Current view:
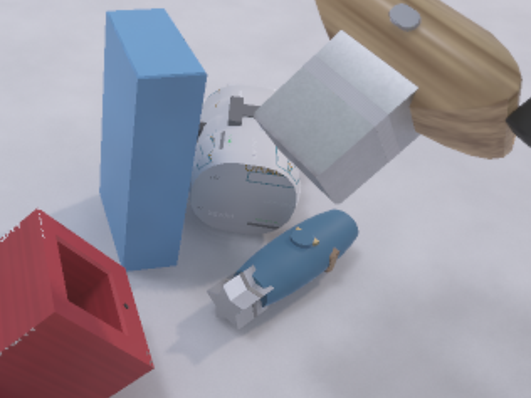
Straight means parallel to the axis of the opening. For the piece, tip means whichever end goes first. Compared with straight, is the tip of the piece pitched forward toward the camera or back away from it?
The tip is pitched forward toward the camera.
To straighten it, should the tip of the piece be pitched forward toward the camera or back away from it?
The tip should be pitched back away from the camera.
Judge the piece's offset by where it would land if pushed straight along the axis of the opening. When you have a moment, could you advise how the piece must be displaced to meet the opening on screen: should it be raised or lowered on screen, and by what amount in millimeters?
Raised, 5.5 mm
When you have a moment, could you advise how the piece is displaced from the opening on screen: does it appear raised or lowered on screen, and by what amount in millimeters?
Lowered, 5.5 mm
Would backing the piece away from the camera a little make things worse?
No
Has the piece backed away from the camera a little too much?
No
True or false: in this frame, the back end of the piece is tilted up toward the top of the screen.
True
